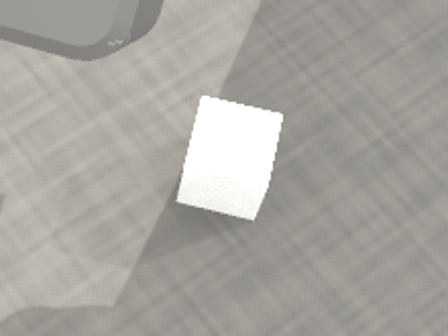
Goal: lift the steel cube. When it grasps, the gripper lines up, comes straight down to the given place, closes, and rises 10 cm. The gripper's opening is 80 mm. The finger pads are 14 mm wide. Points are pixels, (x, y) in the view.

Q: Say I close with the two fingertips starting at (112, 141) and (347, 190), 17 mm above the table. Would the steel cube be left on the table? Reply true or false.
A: false
